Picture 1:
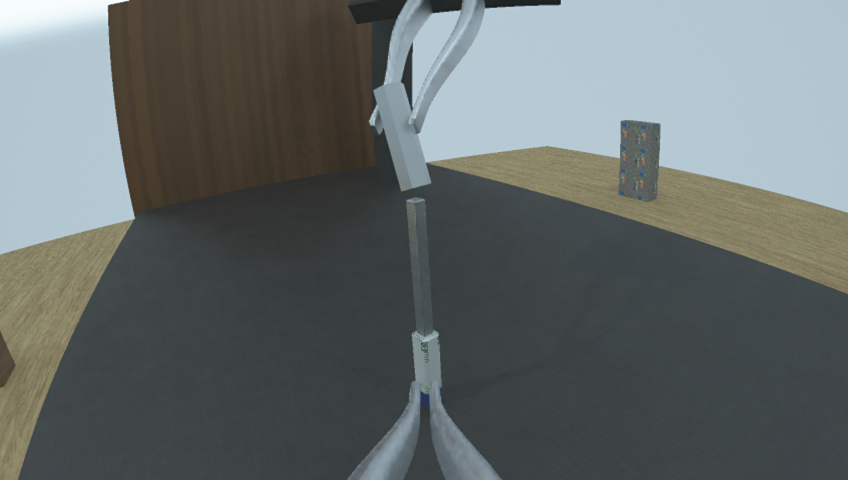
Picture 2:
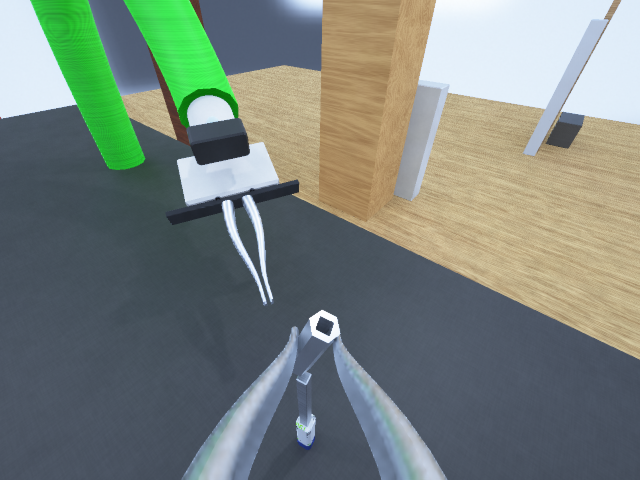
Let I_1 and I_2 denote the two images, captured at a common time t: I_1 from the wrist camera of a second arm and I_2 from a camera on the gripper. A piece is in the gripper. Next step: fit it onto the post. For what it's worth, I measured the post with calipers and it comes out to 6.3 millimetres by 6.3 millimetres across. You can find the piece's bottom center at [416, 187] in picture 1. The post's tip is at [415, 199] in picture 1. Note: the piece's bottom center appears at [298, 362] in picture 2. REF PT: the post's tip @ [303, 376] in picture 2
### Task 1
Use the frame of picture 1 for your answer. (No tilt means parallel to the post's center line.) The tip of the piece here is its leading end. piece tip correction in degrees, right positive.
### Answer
-12
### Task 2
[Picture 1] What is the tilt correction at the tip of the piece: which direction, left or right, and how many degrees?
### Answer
Left, 12°
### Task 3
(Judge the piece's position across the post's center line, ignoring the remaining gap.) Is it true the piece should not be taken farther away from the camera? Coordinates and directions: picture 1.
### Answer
No
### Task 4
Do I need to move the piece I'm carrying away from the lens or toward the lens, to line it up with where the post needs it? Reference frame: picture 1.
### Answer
I need to move it away from the lens.
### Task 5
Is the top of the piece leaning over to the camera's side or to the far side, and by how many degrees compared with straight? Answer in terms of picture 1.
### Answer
To the far side, 13 degrees.
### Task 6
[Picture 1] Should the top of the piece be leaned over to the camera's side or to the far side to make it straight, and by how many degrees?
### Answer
To the camera's side, 13 degrees.
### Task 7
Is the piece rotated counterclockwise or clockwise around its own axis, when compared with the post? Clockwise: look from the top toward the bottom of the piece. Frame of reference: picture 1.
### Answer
Counterclockwise
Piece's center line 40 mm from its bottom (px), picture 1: [392, 101]
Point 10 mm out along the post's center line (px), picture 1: [413, 177]
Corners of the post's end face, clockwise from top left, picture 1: [407, 199], [416, 197], [423, 198], [414, 201]
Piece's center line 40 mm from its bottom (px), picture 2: [320, 332]
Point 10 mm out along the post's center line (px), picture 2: [303, 368]
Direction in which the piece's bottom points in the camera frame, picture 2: [-0.28, 0.65, 0.71]
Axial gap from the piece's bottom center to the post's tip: 6.5 mm
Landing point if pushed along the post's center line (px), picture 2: [298, 367]
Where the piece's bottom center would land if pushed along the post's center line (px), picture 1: [417, 202]
